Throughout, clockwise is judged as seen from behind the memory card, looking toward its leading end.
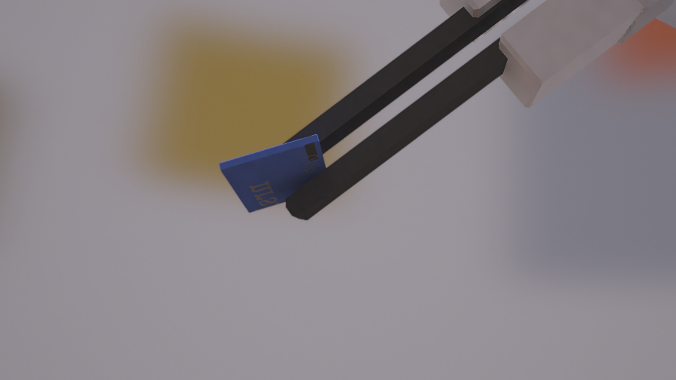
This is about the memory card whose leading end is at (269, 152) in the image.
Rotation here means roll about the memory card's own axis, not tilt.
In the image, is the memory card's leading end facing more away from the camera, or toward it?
toward
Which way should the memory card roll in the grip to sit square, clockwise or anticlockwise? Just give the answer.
clockwise
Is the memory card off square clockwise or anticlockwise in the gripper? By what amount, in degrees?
anticlockwise, 19.2°
